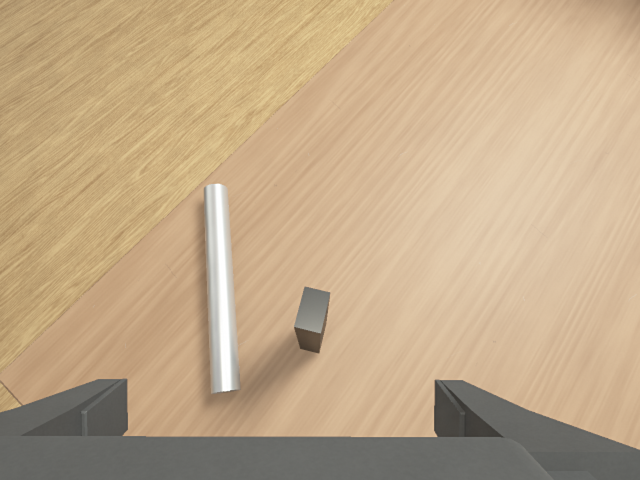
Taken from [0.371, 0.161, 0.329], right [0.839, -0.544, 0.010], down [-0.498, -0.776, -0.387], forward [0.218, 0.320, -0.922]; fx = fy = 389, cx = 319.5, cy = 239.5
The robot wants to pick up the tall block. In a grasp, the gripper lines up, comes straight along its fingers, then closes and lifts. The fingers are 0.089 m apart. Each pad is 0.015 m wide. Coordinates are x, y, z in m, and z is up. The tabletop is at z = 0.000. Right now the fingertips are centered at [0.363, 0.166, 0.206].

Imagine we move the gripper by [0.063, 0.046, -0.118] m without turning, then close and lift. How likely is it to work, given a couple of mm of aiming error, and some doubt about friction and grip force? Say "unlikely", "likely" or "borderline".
unlikely

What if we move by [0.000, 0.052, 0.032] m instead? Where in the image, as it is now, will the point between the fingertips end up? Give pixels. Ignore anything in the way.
[168, 221]

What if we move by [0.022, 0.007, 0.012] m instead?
[331, 335]

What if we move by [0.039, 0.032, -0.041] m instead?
[328, 283]

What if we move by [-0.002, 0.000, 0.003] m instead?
[273, 409]

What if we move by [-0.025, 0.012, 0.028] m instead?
[146, 419]

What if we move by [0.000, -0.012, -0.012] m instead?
[304, 438]
